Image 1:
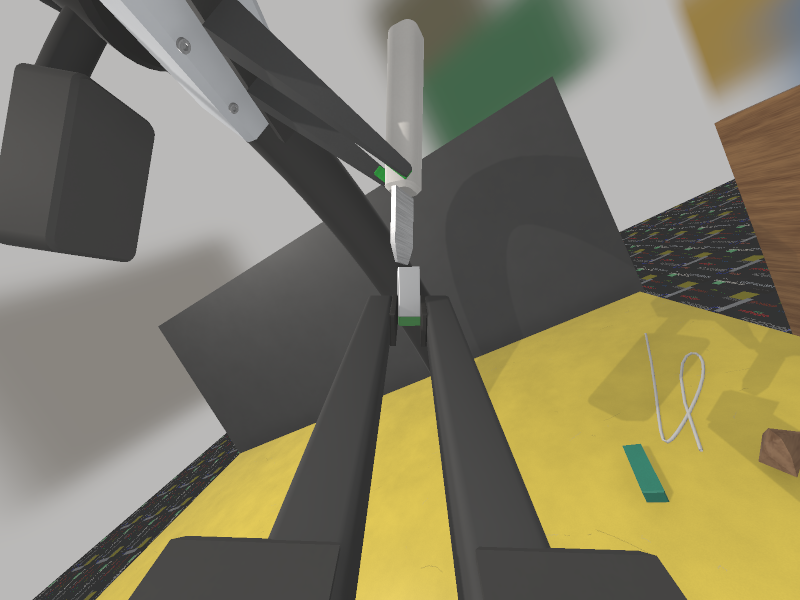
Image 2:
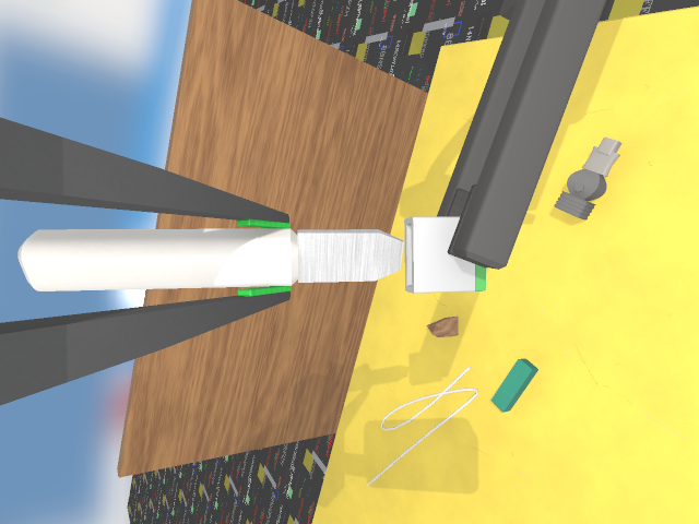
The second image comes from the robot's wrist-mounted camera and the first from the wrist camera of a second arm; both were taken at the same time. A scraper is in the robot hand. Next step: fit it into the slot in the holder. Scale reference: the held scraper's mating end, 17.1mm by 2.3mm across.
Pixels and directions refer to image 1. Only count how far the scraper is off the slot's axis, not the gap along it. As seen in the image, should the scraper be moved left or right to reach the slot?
Right
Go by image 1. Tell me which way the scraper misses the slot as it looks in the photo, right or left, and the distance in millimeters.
Left, 2 millimeters
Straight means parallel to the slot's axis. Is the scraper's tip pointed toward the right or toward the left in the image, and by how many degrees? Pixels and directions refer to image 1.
Toward the left, 2°
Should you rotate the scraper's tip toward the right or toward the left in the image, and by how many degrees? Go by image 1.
Toward the right, 2°
